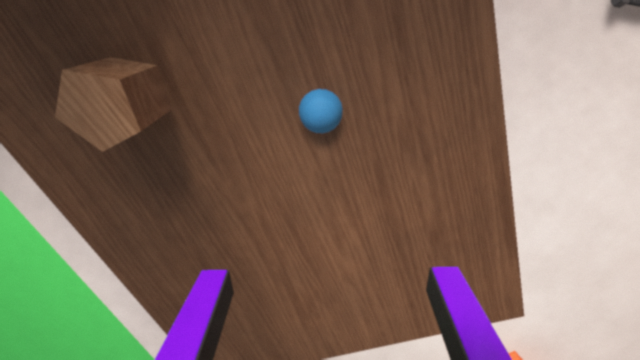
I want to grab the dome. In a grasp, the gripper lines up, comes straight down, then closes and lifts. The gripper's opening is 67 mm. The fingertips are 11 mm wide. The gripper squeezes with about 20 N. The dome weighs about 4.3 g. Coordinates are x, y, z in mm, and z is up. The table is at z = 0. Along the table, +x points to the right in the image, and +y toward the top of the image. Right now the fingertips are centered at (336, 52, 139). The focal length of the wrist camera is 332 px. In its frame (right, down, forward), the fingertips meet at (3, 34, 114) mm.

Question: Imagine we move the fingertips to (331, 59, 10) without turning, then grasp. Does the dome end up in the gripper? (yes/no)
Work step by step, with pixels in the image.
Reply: Open fingertips: (270, 132) and (369, 130)
Their height above the table: 10 mm
Way in: clear.
The fingers overlap it by 4 mm from their tips.
They meet a corner or a slope.
That's too steep for friction to hold.
Answer: no
